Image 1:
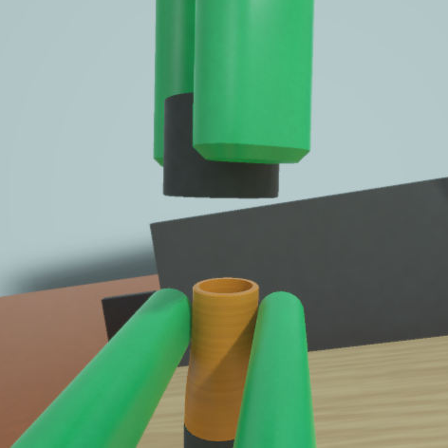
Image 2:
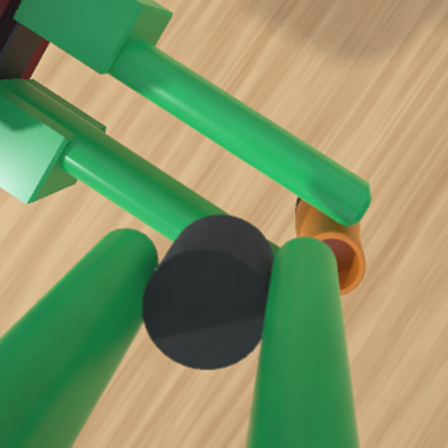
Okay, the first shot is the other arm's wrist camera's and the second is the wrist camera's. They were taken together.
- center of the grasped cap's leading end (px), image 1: (222, 196)
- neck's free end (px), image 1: (226, 285)
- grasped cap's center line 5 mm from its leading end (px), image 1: (222, 172)
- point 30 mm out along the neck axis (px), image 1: (228, 182)
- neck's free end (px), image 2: (331, 265)
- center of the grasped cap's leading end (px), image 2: (222, 265)
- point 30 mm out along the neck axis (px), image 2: (337, 325)
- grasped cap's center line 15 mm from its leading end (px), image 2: (209, 299)
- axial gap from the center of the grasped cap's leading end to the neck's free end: 27.0 mm
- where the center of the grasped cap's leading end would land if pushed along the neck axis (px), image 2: (238, 222)
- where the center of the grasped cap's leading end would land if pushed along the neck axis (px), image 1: (219, 322)

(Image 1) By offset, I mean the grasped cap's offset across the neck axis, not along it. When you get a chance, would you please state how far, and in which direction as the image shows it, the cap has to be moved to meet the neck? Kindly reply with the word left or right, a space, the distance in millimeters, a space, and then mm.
right 1.4 mm

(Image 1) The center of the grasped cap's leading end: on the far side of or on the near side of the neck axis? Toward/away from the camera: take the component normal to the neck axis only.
near side

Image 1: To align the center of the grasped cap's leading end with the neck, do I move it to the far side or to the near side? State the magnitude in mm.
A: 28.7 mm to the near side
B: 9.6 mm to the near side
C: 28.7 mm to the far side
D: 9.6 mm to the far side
C
